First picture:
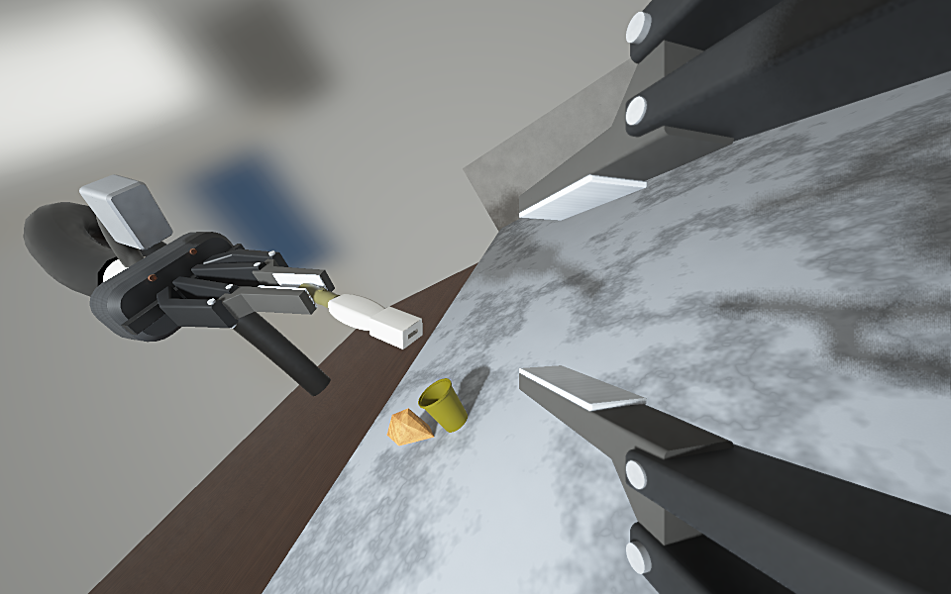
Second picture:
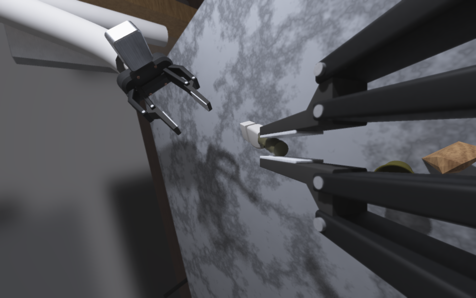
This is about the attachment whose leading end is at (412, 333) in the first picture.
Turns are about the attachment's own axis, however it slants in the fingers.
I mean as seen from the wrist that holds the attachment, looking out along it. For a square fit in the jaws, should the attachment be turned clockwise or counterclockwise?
Clockwise
